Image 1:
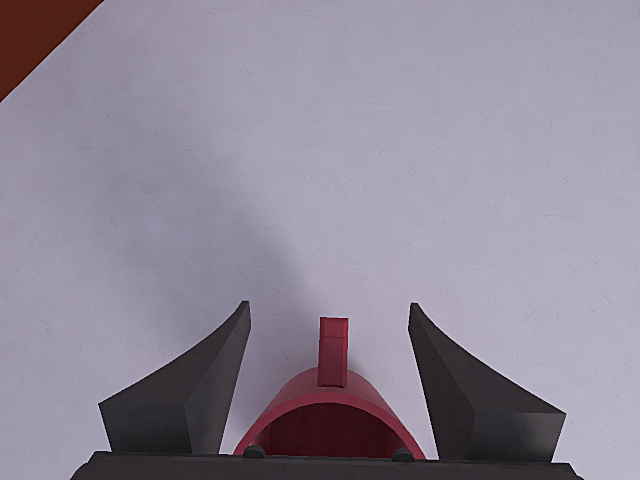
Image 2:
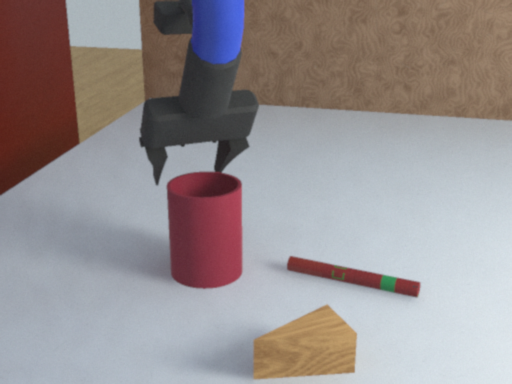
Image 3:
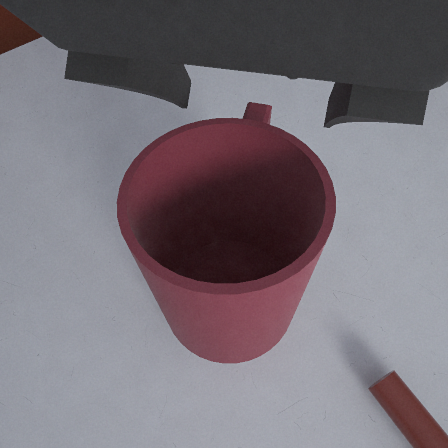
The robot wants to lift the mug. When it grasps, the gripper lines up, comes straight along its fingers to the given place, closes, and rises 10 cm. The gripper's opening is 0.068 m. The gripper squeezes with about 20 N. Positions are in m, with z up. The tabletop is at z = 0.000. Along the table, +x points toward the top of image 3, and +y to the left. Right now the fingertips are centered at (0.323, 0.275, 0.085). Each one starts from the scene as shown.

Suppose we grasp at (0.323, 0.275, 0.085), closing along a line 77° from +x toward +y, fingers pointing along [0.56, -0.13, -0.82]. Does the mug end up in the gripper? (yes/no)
yes

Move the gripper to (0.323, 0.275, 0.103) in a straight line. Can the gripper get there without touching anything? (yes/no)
yes

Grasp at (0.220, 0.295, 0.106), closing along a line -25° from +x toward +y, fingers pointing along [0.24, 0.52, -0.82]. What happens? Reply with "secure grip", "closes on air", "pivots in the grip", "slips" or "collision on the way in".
closes on air

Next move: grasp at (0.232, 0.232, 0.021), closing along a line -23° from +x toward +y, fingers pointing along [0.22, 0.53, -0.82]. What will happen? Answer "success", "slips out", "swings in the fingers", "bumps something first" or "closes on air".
closes on air

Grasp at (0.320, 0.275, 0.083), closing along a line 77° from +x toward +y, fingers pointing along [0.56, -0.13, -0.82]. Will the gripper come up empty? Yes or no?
No

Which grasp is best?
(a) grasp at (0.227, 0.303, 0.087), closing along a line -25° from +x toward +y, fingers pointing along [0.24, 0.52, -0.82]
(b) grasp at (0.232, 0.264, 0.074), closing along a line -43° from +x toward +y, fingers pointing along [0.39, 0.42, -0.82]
(a)
